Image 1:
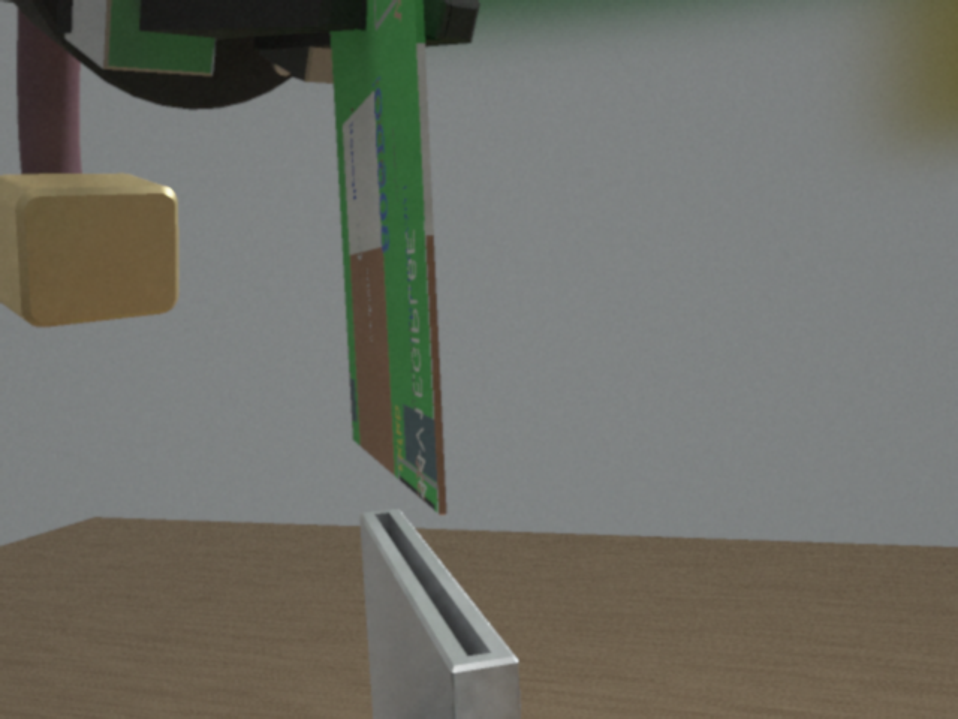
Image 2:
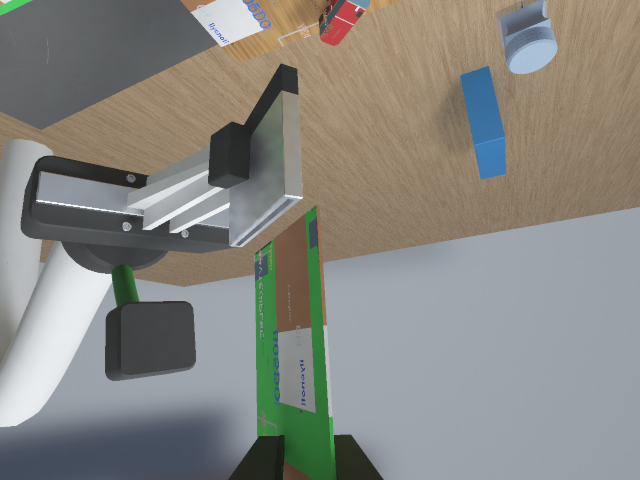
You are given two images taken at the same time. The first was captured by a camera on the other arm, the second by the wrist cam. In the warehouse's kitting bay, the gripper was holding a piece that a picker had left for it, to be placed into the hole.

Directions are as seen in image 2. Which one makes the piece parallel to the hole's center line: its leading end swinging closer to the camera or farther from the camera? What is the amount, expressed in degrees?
0°
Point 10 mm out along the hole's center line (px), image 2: (259, 253)
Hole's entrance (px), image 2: (259, 226)
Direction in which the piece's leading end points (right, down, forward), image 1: [0.04, 1.00, 0.09]
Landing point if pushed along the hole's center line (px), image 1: (393, 528)

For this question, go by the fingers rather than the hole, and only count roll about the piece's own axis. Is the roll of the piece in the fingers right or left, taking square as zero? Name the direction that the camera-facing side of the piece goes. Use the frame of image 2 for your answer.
Right
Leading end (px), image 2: (280, 233)

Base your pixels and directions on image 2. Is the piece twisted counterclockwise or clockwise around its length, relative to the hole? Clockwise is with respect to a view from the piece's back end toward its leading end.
Counterclockwise

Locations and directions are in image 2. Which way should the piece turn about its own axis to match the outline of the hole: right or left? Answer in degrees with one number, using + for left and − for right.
-3
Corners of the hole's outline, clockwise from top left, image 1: (374, 514), (389, 512), (491, 651), (466, 655)
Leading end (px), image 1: (390, 470)
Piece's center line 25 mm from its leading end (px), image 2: (283, 315)
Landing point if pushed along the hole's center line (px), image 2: (280, 209)
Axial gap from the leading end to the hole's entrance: 7.9 mm
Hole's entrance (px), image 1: (418, 566)
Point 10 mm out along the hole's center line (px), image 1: (413, 481)

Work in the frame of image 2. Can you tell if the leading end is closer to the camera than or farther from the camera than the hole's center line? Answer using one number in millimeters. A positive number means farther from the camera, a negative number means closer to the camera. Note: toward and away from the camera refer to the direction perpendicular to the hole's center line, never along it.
-17.1

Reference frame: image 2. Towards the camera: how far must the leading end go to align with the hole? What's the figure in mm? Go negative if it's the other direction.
-17.1
